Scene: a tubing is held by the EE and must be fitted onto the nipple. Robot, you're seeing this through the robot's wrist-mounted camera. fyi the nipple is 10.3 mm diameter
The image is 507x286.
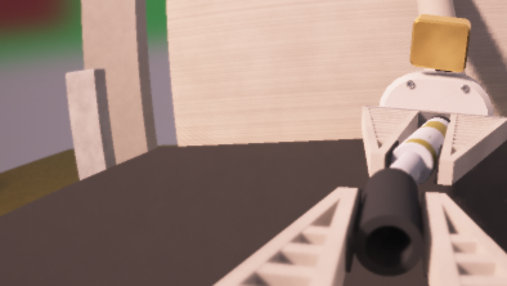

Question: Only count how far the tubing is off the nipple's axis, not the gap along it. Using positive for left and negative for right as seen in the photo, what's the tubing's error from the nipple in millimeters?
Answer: -1 mm
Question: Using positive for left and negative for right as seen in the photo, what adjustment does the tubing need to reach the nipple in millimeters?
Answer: +1 mm
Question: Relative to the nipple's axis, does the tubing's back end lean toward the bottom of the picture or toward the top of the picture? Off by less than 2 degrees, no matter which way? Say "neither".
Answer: down
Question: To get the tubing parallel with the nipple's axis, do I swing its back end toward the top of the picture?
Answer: yes
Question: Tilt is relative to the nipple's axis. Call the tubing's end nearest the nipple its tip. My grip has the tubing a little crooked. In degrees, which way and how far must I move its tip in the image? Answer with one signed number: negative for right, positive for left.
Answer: -12°
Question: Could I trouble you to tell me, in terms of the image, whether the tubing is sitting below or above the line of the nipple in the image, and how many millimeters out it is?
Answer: Above, 1 mm
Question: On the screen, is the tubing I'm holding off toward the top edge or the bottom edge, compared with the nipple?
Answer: top
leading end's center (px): (391, 192)
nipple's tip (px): (399, 179)
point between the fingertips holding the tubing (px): (390, 206)
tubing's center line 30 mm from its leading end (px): (389, 237)
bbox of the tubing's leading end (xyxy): [365, 167, 417, 216]
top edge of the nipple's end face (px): (399, 167)
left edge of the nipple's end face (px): (387, 178)
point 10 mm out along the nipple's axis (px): (392, 187)
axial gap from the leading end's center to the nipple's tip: 17 mm
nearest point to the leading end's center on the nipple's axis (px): (386, 194)
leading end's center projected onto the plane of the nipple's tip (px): (403, 177)
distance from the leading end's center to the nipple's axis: 2 mm
